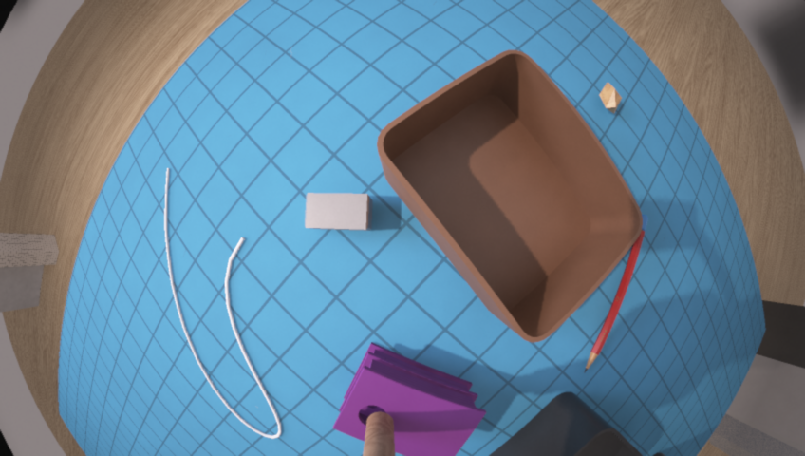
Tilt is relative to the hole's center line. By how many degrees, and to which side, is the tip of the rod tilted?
2° to the left
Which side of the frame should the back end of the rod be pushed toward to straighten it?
Left
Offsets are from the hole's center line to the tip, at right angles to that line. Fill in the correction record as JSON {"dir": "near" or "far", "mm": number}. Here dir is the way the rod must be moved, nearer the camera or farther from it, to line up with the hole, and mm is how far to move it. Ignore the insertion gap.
{"dir": "near", "mm": 2.8}
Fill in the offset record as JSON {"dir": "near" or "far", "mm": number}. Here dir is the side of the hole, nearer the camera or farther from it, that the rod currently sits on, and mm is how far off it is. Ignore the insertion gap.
{"dir": "far", "mm": 2.8}
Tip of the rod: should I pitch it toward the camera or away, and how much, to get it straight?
Toward, 5°
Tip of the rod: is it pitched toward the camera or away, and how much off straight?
Away, 5°
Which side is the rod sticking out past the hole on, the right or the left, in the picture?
right
